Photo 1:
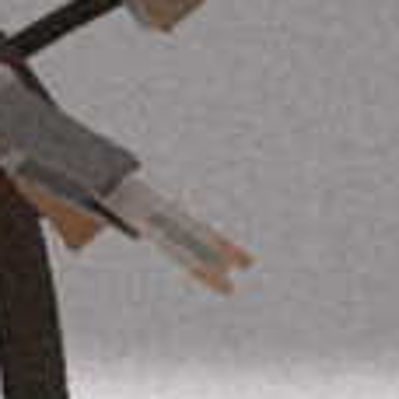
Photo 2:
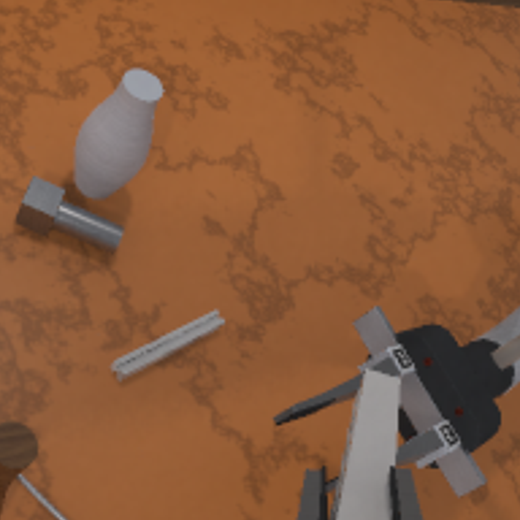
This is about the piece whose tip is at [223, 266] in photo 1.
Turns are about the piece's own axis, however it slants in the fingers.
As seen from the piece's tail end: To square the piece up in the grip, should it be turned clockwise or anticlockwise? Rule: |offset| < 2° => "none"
Anticlockwise
